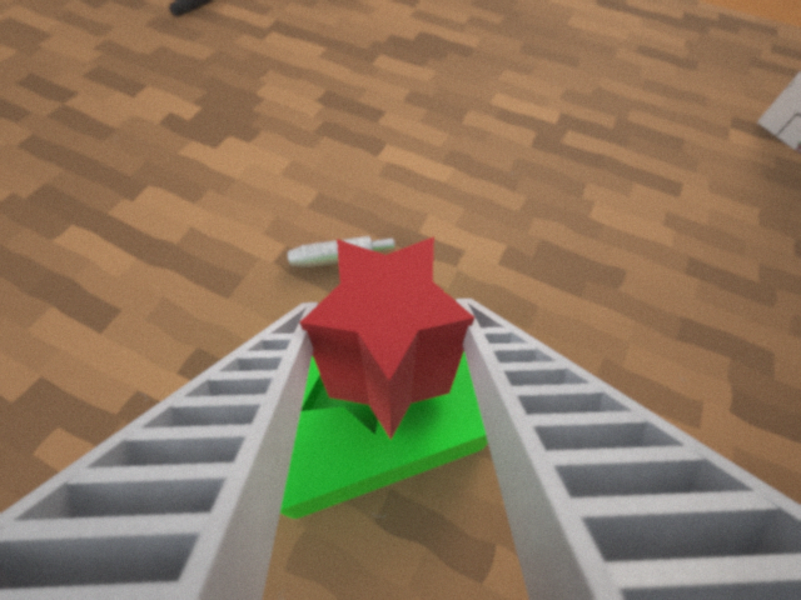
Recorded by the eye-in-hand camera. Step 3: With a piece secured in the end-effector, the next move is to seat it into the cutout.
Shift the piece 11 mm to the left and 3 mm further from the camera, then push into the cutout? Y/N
No. Turn the piece 17° anticlockwise, as seen from its tail end. Then make that move, and push it straight in.
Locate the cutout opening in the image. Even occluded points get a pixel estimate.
[355, 373]
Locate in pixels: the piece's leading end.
[389, 377]
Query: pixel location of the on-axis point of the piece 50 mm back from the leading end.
[387, 298]
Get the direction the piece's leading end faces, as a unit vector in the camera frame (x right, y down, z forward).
[-0.01, 0.50, 0.87]
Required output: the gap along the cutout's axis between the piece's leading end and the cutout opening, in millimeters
3 mm
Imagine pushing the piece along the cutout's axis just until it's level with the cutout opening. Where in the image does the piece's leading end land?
[389, 380]
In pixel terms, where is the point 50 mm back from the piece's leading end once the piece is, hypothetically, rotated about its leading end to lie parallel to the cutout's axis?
[391, 297]
